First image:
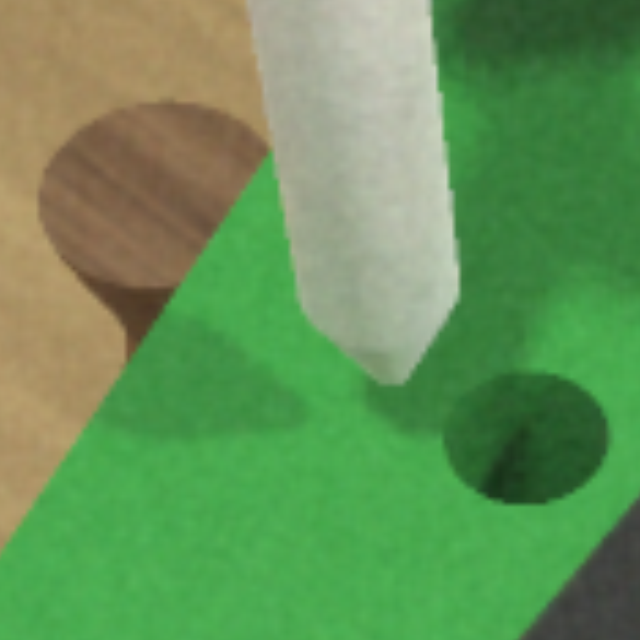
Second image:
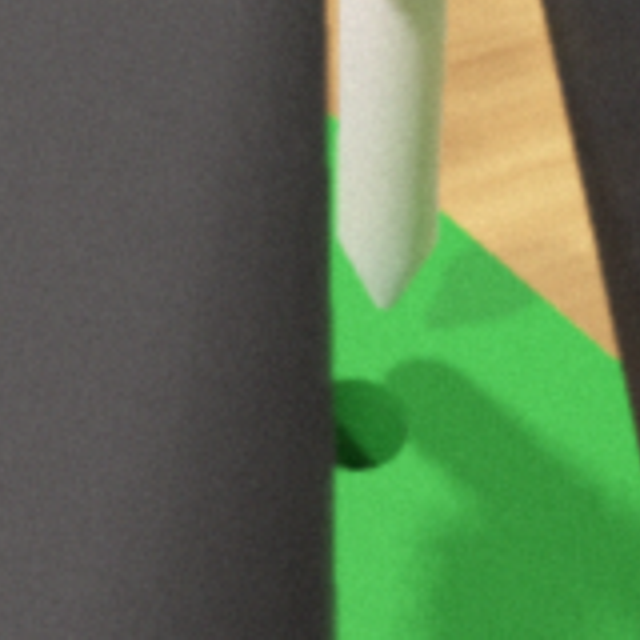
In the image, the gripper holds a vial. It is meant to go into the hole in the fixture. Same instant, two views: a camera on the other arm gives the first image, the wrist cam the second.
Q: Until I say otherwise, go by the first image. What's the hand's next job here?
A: Move the vial 8.2 mm right. Then push it straight in.
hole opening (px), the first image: [526, 437]
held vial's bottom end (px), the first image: [391, 370]
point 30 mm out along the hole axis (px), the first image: [500, 142]
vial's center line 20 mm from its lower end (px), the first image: [362, 168]
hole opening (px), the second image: [354, 422]
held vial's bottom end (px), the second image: [385, 299]
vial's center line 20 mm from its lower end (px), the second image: [390, 141]
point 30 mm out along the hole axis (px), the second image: [358, 182]
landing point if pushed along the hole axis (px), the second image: [383, 361]
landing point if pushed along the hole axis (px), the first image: [402, 446]
